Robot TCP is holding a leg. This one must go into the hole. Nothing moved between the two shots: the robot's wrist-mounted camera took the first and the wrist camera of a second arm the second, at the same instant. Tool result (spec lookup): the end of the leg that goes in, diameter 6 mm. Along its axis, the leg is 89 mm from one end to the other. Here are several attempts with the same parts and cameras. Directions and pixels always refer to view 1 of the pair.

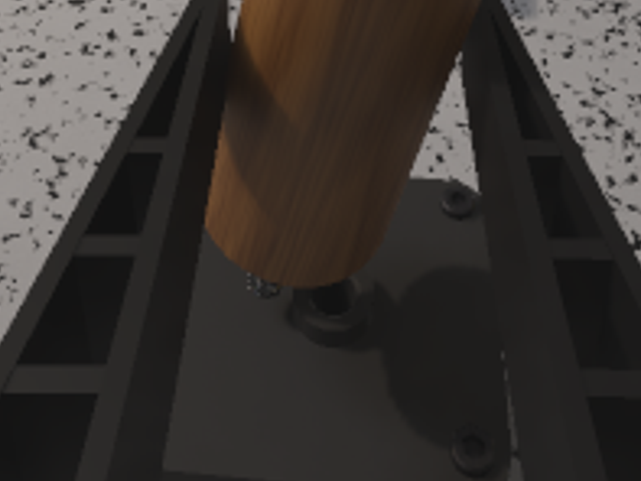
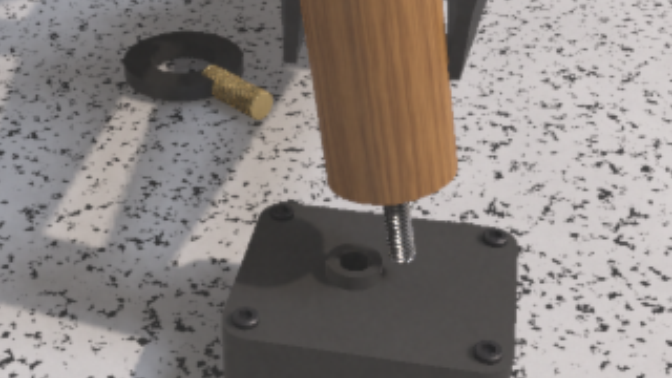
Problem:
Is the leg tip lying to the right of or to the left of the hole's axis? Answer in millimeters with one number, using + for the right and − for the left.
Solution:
-10.5

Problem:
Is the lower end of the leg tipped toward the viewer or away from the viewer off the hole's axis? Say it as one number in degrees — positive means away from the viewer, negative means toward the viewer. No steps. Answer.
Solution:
4.2
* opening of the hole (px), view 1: [333, 291]

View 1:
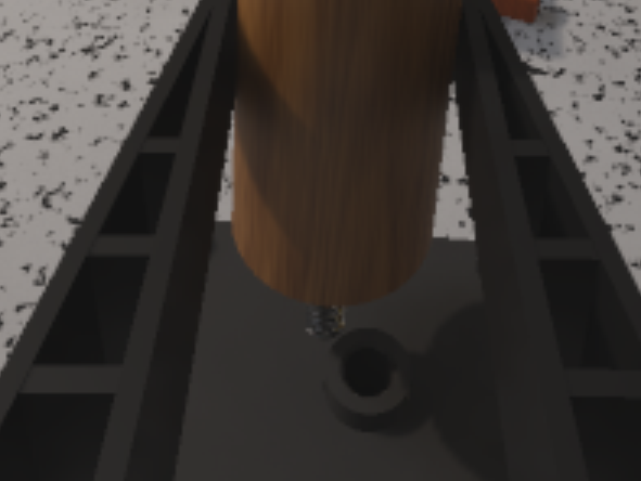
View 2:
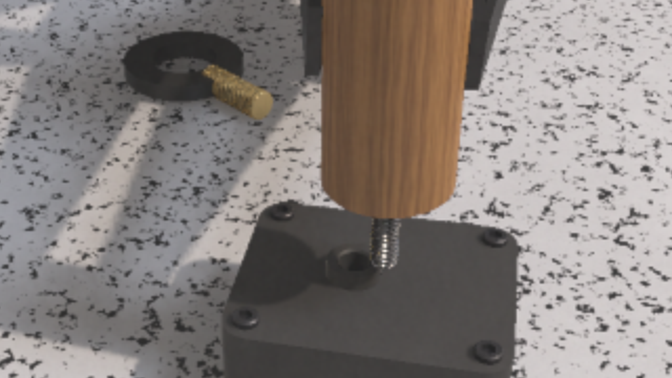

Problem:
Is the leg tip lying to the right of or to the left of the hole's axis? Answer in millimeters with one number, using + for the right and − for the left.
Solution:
-6.7

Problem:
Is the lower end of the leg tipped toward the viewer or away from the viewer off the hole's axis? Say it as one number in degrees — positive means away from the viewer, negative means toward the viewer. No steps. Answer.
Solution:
-0.7
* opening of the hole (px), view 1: [368, 369]

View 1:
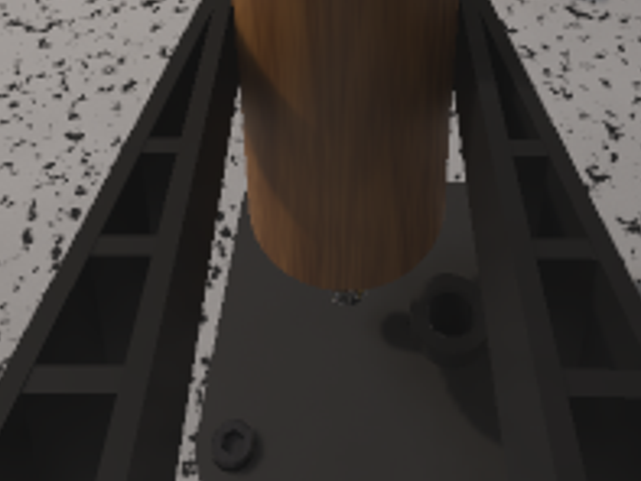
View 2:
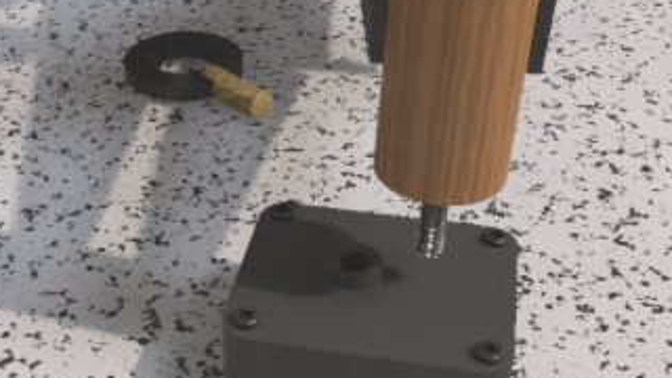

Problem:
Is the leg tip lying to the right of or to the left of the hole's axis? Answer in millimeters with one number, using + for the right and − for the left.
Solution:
-16.0

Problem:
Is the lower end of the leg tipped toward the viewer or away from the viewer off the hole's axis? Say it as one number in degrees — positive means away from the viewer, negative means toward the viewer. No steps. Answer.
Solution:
0.3
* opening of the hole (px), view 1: [450, 311]

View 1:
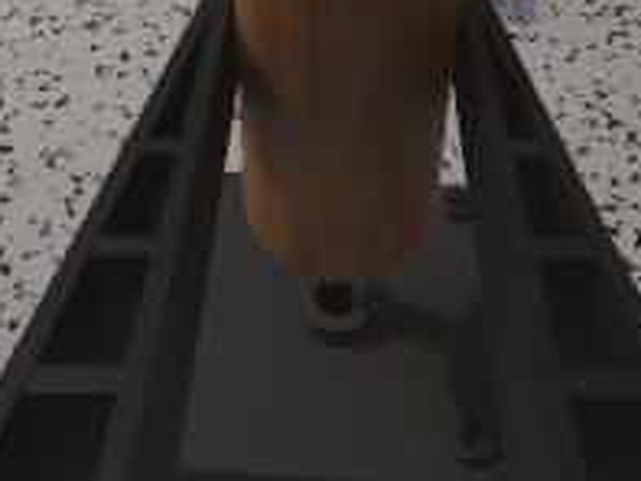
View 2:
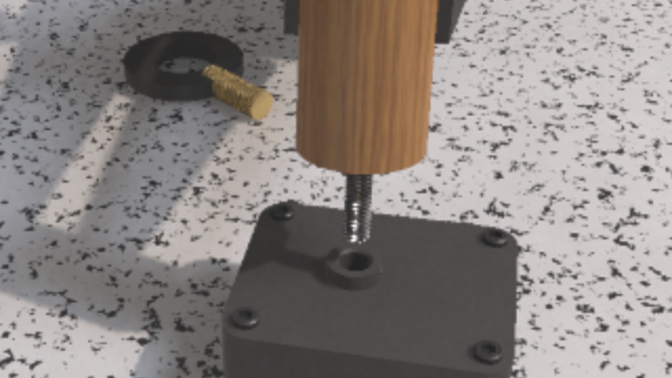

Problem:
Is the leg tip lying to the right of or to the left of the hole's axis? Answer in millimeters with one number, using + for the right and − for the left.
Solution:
0.0

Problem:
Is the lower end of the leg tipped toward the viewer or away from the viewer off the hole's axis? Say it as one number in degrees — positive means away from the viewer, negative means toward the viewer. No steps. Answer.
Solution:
8.6
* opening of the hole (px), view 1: [337, 293]

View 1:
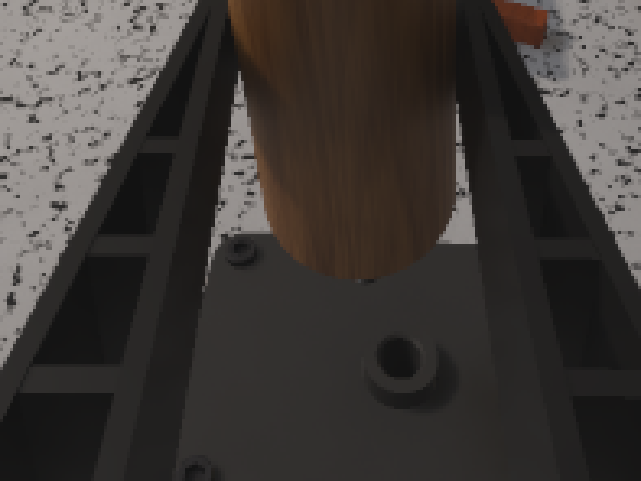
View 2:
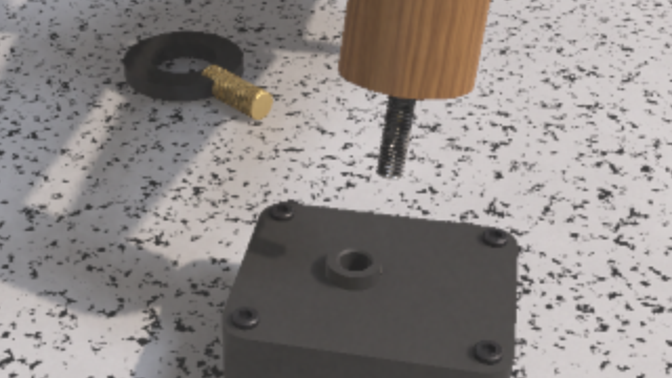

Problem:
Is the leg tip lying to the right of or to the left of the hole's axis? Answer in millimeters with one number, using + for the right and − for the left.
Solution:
-6.0

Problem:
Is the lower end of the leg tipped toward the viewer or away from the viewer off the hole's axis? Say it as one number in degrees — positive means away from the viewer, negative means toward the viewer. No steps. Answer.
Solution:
10.8
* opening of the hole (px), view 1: [400, 356]

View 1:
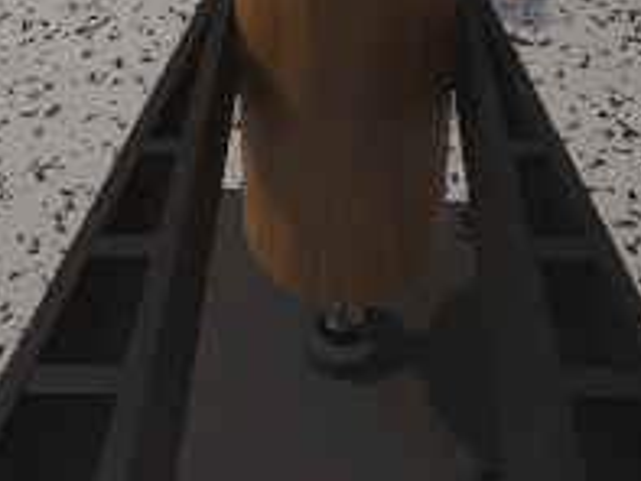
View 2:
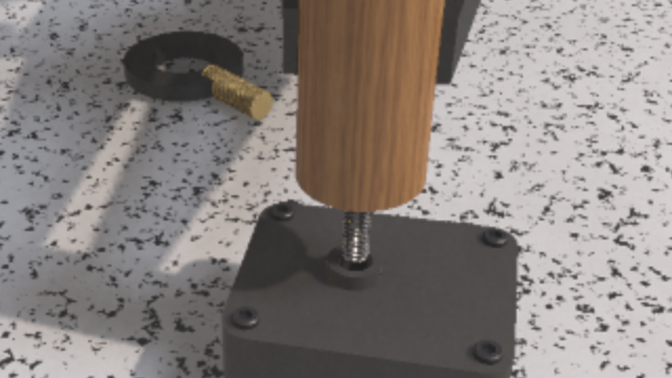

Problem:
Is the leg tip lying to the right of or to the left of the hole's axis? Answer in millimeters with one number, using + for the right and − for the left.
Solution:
0.0

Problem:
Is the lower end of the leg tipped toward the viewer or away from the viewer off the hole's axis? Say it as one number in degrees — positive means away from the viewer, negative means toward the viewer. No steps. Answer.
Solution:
0.0
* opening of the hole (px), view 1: [343, 321]
